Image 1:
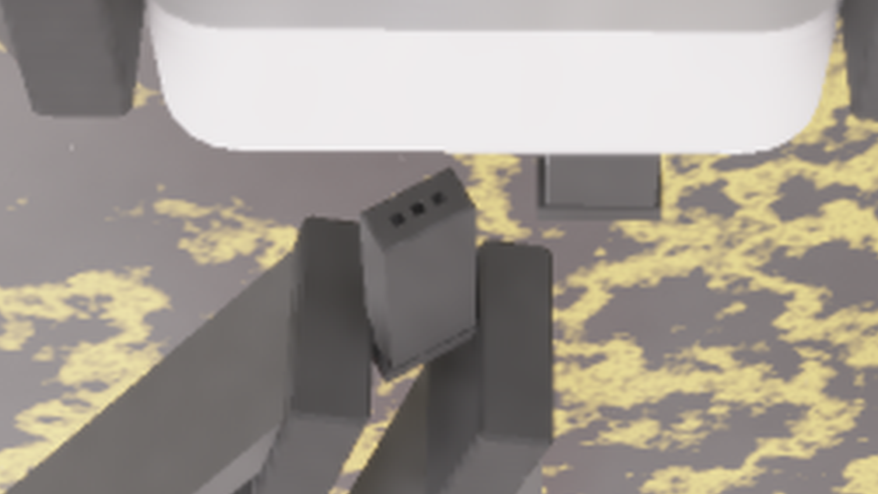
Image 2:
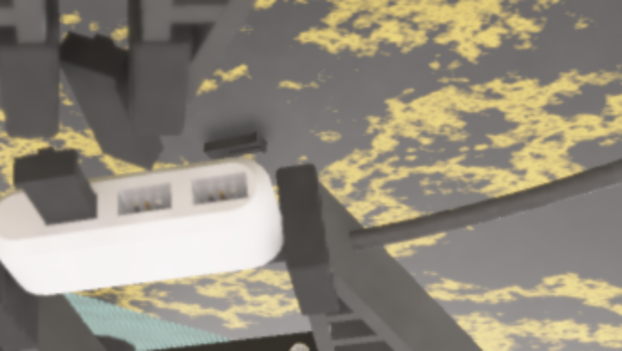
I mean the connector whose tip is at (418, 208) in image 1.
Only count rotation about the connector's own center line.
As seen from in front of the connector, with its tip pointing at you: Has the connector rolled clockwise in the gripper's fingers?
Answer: No
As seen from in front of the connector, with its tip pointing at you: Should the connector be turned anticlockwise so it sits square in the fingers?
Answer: No
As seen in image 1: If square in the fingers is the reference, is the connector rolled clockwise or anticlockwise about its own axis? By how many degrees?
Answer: 31° anticlockwise
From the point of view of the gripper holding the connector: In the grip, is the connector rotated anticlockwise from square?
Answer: No
